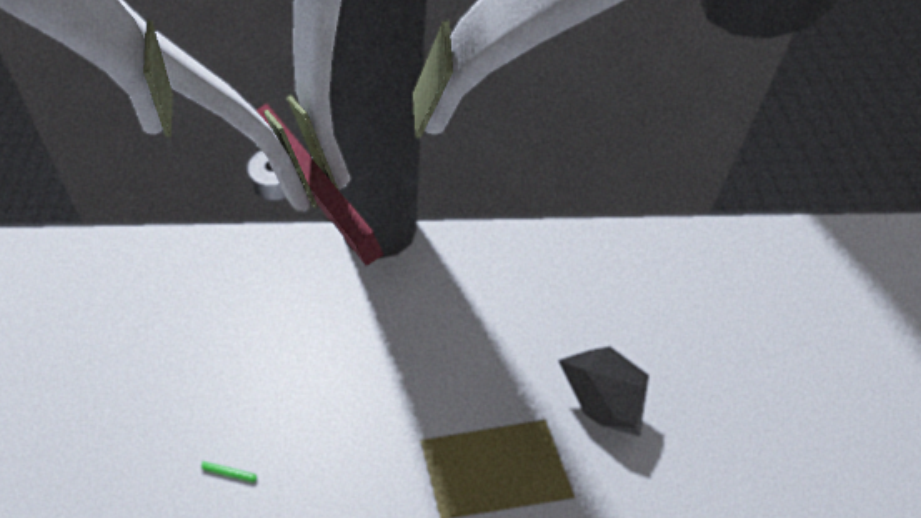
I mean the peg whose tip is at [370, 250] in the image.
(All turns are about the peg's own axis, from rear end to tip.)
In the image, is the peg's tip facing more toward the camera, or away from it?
toward
